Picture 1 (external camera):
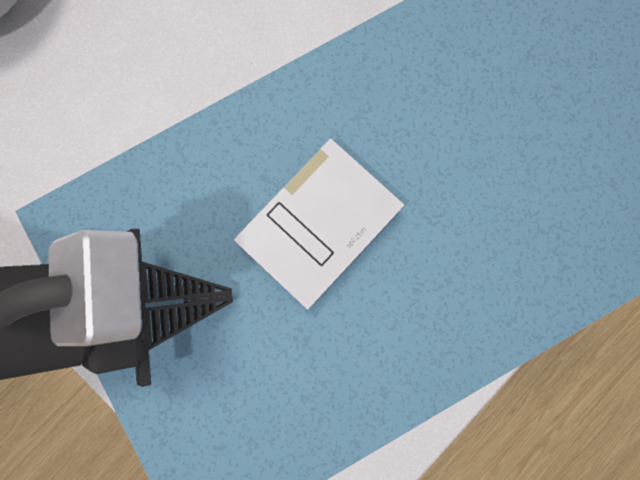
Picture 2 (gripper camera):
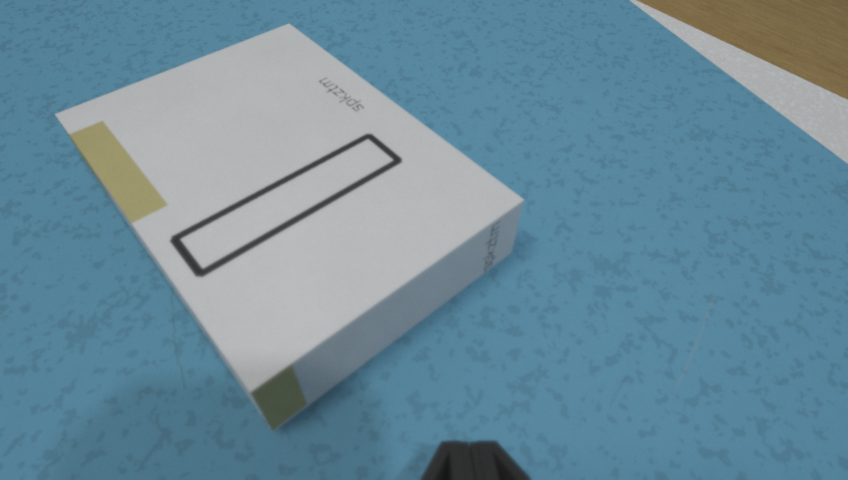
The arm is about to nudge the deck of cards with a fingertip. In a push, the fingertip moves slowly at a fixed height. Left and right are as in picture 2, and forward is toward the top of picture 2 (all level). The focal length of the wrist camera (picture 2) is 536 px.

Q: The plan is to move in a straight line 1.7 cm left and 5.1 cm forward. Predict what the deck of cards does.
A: It slides, and turns counterclockwise by about 10° (seen from above).
